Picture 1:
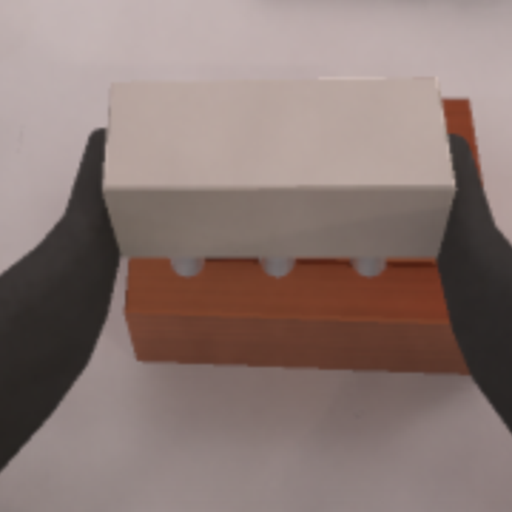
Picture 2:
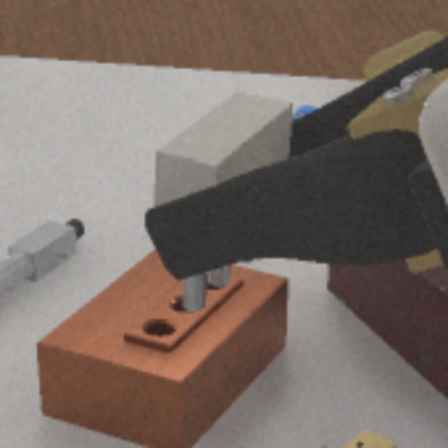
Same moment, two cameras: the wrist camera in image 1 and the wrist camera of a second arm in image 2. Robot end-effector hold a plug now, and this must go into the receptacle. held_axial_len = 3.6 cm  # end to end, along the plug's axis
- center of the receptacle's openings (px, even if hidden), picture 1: [310, 219]
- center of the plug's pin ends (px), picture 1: [277, 258]
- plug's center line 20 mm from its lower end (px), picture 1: [275, 193]
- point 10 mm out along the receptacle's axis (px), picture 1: [311, 186]
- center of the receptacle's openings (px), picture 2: [186, 303]
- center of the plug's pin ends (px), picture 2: [219, 281]
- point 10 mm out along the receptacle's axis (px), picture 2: [185, 264]
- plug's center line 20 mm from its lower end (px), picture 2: [223, 196]
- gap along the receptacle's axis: 11 mm
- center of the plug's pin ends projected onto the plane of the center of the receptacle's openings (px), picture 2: [218, 324]
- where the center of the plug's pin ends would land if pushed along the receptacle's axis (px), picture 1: [277, 292]
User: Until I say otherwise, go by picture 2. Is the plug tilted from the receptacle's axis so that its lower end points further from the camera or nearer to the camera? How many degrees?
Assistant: 1.4 degrees further
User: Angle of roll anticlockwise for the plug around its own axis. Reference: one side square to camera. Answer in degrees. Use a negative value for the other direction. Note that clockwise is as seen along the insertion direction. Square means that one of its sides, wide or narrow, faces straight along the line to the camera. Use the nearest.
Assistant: -24.0
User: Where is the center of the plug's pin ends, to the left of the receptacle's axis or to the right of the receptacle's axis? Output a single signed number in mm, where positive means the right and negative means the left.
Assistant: +7
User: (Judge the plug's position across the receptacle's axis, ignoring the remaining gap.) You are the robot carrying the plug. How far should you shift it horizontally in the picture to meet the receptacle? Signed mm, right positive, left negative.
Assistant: -7 mm
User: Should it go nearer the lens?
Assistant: No
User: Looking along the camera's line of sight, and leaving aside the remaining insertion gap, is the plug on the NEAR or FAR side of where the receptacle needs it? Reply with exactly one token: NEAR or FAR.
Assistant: NEAR
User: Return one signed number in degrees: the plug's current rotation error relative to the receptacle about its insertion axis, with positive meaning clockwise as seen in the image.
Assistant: -1.8
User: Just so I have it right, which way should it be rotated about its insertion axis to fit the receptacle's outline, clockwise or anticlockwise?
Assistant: Clockwise
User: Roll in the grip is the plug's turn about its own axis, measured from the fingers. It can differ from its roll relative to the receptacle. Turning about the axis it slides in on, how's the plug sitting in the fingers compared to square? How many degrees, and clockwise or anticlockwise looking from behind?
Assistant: 1.8 degrees anticlockwise
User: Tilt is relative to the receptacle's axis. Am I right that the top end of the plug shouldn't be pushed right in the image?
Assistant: Yes
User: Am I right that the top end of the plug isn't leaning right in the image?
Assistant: No
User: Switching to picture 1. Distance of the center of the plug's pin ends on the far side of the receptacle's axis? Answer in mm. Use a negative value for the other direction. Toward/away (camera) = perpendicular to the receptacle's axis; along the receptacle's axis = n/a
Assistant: -11
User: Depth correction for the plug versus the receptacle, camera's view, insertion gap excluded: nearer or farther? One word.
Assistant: farther
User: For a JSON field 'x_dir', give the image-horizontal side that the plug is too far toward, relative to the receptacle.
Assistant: left
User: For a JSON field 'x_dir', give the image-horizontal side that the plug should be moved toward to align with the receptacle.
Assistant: right
